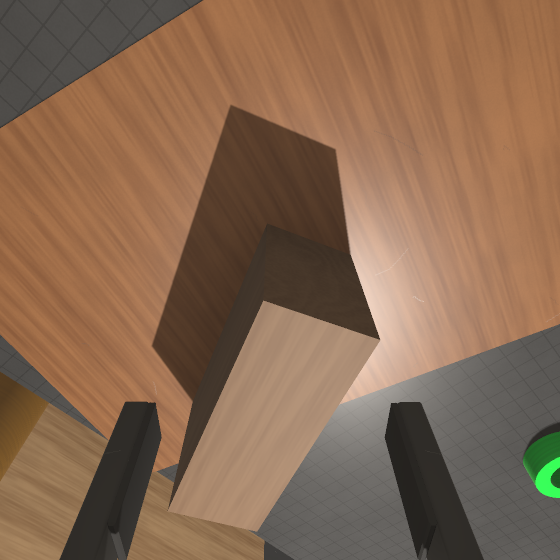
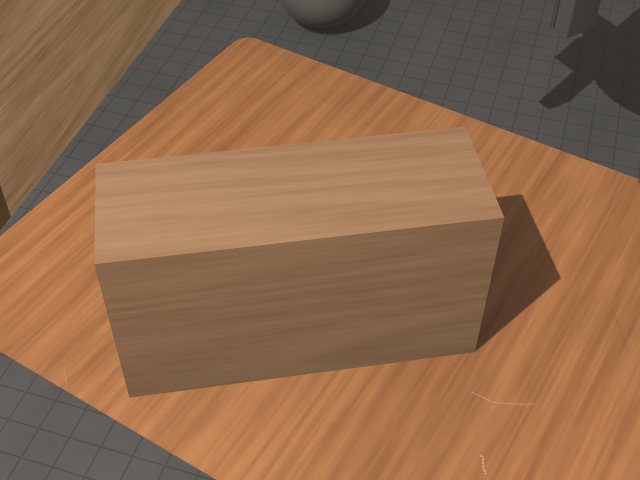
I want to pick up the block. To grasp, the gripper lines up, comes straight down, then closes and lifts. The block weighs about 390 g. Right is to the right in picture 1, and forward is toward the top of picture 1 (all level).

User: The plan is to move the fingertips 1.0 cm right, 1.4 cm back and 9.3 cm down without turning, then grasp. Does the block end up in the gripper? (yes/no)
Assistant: no

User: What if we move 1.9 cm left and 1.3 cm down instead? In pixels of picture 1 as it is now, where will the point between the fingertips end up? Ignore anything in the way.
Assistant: [205, 384]

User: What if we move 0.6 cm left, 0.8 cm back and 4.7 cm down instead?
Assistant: [256, 336]

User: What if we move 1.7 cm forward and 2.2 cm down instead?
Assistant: [273, 317]

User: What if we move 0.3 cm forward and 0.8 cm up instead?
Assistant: [273, 437]

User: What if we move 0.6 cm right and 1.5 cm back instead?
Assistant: [296, 458]

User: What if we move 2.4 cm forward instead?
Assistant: [272, 346]

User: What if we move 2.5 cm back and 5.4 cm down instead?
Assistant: [274, 359]
